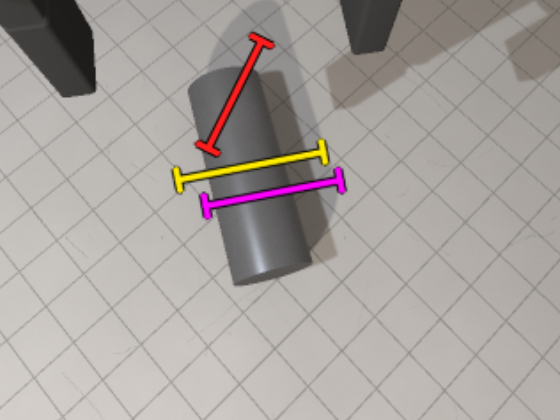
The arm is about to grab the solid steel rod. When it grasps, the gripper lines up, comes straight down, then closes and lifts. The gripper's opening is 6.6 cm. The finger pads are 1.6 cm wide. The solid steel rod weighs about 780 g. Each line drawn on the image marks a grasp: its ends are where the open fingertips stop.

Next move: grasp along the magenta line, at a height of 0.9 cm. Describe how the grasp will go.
It's held firmly, and lifts cleanly.
